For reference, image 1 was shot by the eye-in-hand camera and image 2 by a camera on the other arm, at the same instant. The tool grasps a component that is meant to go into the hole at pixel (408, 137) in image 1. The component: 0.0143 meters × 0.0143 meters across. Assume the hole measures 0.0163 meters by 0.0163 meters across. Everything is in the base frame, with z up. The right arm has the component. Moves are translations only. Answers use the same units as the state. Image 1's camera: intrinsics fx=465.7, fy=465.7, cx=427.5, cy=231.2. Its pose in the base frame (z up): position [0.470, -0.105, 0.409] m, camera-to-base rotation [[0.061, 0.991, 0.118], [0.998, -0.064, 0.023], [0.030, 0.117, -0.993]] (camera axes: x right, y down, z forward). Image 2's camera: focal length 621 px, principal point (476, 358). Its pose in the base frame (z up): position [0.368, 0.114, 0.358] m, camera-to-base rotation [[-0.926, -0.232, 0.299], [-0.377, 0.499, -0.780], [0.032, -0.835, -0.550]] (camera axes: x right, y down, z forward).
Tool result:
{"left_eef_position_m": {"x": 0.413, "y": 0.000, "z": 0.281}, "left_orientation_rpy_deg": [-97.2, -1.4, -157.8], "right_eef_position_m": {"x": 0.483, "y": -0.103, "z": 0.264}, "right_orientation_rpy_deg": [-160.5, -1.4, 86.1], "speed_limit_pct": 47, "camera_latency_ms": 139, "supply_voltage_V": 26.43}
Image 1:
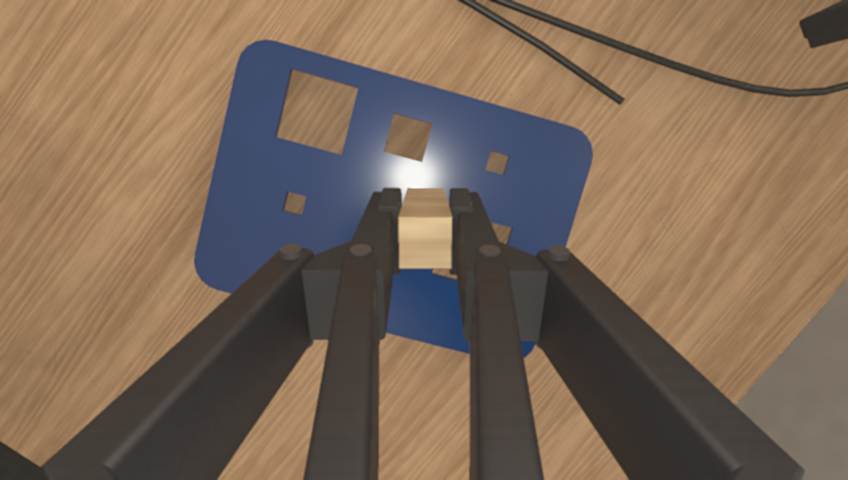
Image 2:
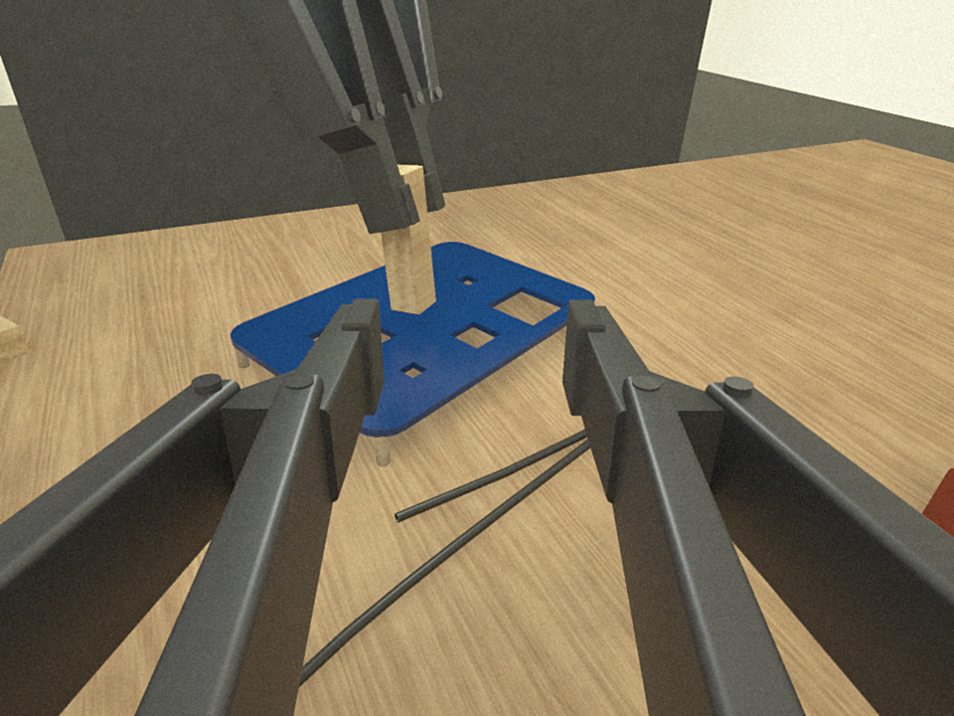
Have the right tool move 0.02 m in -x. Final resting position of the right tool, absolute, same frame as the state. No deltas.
{"x": 0.463, "y": -0.103, "z": 0.264}

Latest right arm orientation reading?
[-160.5, -1.4, 86.1]
